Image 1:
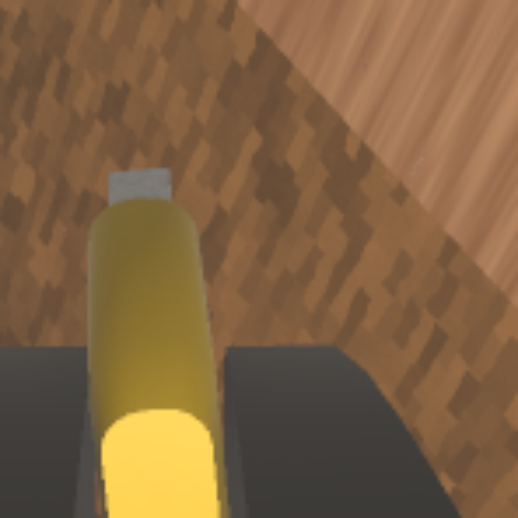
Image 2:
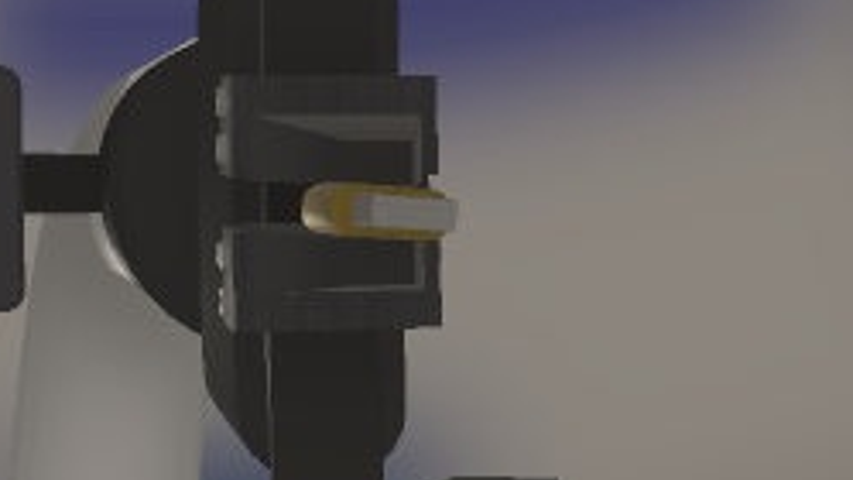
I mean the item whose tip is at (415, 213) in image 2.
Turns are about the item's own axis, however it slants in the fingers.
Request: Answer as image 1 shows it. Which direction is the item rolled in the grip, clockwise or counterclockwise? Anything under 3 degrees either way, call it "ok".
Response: counterclockwise
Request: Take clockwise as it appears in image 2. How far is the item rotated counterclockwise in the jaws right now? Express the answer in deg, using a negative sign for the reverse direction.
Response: -4.8
